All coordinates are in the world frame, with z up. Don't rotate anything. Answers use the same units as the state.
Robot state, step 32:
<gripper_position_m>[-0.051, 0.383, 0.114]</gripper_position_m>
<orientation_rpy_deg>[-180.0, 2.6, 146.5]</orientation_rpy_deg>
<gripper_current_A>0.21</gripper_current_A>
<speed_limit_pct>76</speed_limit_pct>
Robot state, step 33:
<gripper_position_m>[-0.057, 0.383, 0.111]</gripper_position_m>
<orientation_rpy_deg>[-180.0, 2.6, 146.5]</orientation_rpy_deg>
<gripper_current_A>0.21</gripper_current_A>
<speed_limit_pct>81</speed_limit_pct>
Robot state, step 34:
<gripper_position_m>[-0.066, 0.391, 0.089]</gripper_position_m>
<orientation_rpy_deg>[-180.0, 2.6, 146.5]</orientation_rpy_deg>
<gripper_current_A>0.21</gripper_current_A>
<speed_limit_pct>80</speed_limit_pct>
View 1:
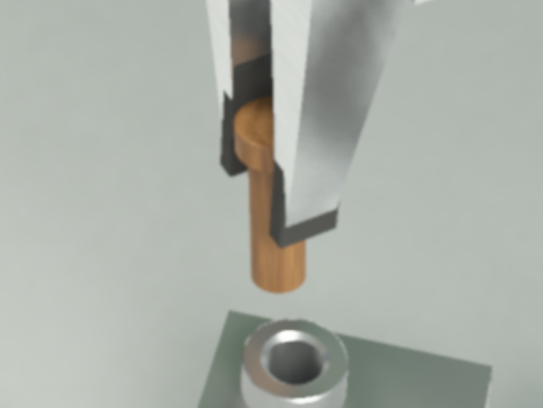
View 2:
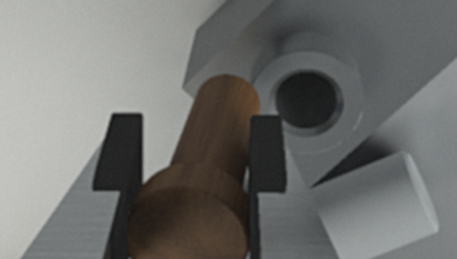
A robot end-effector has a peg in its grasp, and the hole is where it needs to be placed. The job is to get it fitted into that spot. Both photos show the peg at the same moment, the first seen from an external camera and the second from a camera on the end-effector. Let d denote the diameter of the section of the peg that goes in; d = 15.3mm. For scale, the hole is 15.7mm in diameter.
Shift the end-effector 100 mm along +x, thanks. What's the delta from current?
[0.100, 0.000, 0.000]
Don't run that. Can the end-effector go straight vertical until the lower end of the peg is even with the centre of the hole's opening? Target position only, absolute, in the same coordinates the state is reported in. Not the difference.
[-0.066, 0.391, 0.077]
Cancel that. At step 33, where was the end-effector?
[-0.057, 0.383, 0.111]
